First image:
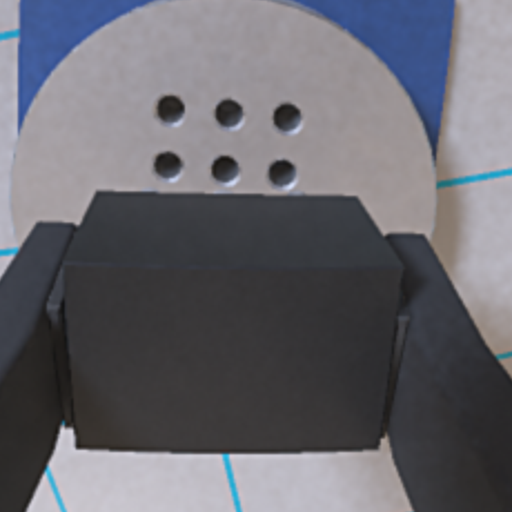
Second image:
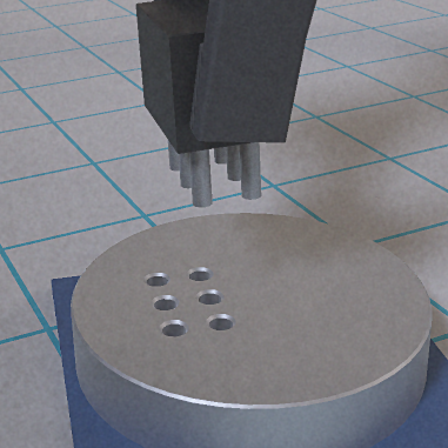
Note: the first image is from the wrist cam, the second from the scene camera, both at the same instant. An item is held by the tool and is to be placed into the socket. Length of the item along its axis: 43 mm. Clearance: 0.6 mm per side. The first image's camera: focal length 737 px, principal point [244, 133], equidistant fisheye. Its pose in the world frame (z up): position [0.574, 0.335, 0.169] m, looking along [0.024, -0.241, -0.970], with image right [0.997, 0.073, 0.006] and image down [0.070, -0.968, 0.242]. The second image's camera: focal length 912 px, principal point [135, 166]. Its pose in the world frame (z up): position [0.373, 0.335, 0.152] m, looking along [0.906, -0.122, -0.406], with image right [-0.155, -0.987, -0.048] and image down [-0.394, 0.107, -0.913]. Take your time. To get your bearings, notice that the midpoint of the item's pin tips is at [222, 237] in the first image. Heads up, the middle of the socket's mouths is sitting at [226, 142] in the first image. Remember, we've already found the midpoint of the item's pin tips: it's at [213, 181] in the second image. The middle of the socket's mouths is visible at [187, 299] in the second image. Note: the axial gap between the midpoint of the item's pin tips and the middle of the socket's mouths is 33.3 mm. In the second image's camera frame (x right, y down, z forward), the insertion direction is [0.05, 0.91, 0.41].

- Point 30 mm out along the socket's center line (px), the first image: [223, 188]
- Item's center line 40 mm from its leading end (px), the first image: [230, 357]
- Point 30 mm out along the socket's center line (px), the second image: [184, 196]
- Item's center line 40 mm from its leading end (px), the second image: [204, 22]
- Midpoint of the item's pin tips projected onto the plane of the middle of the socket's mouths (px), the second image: [215, 295]
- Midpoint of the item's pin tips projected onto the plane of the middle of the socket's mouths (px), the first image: [226, 177]
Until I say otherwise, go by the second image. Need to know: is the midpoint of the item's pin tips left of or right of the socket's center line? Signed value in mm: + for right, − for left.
7
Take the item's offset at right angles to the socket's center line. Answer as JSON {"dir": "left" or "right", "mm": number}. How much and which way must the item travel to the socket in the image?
{"dir": "left", "mm": 7}
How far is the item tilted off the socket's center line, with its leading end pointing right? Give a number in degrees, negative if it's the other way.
2
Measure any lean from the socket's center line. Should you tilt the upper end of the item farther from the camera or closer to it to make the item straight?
closer
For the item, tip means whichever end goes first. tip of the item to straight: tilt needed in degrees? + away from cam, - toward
+2°
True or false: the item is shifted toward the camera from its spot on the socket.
False
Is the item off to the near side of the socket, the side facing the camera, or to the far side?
far
